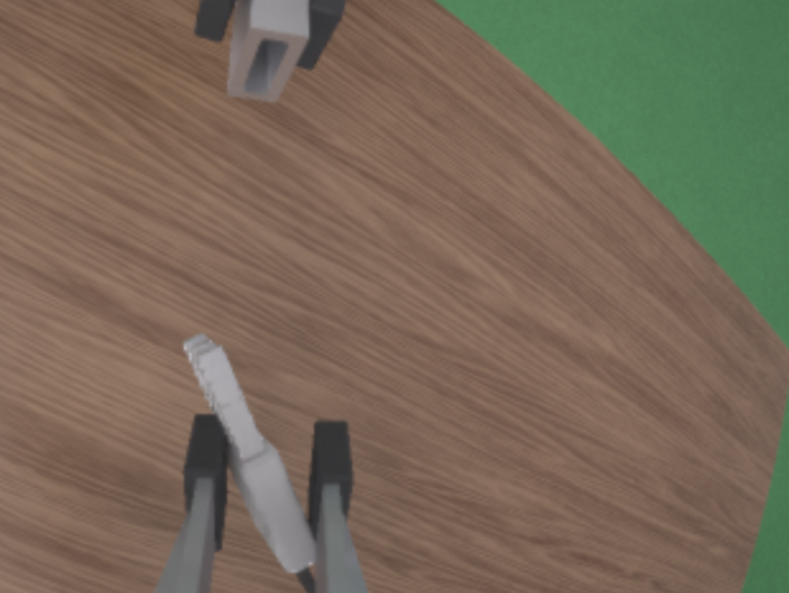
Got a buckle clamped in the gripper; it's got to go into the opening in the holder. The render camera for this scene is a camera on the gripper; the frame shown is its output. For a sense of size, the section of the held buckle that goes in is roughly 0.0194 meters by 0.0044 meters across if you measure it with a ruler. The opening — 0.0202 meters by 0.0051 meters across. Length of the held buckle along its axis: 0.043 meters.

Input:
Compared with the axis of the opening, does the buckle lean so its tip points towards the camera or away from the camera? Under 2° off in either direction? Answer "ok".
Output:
towards
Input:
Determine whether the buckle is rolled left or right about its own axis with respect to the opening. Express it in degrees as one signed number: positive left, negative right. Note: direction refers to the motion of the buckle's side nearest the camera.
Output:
-2
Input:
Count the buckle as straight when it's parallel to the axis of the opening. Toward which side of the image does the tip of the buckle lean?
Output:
Left
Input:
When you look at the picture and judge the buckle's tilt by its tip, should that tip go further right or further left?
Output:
The tip should go further right.
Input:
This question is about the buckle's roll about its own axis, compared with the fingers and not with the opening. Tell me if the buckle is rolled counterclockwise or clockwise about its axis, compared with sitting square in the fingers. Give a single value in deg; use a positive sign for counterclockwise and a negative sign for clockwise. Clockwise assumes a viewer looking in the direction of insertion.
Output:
-19
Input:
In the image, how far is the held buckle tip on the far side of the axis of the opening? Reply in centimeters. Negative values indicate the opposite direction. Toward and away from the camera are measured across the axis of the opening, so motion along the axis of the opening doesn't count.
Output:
0.62
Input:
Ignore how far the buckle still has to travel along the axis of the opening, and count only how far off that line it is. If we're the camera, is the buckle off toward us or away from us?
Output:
away from us
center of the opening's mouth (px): (264, 68)
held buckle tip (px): (200, 343)
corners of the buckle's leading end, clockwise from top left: (181, 342), (202, 332), (222, 346), (197, 357)
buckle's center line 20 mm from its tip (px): (243, 443)
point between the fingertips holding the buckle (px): (269, 458)
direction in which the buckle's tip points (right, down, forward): [-0.36, -0.92, -0.18]
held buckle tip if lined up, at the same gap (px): (247, 342)
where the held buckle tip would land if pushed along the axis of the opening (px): (221, 81)
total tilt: 32°
